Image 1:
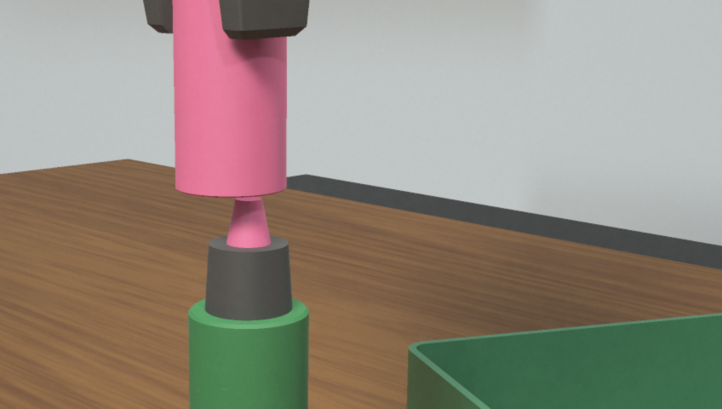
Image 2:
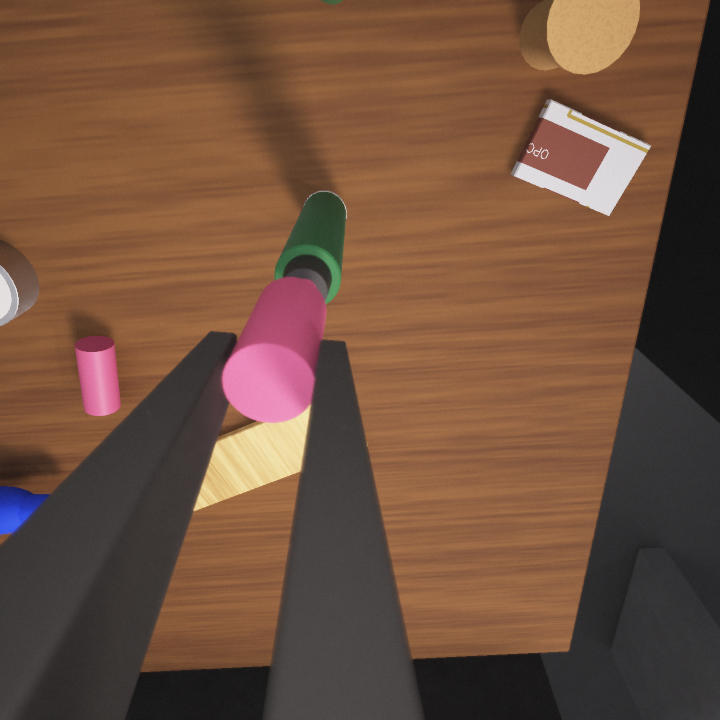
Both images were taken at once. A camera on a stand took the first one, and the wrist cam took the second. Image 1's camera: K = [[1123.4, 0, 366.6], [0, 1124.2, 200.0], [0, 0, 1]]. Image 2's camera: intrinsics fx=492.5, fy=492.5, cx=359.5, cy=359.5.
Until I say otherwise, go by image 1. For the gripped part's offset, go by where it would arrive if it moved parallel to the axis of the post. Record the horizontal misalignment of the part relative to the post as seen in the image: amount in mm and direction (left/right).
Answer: 3.1 mm left

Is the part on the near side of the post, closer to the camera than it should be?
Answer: No

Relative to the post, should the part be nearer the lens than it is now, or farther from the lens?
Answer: Nearer

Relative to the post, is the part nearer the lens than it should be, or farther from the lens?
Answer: Farther
